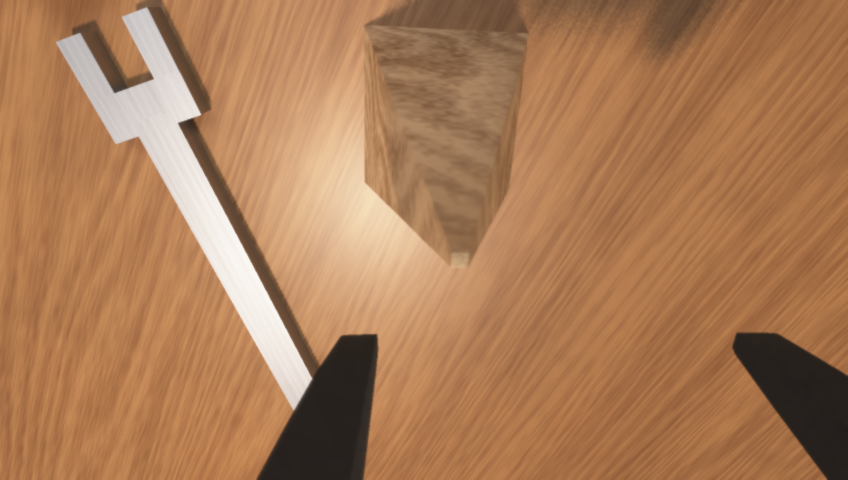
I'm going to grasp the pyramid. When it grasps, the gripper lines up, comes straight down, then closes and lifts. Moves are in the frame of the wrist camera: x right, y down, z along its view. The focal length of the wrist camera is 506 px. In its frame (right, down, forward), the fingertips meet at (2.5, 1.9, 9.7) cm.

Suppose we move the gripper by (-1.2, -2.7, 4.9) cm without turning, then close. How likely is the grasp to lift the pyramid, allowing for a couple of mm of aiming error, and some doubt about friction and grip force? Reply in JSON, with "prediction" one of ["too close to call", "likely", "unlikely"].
{"prediction": "too close to call"}

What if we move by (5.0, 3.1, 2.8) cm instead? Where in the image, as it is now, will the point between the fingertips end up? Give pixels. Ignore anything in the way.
(731, 444)

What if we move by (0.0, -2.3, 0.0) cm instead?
(555, 222)

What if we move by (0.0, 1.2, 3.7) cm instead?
(519, 359)

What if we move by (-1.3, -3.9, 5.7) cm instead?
(462, 174)
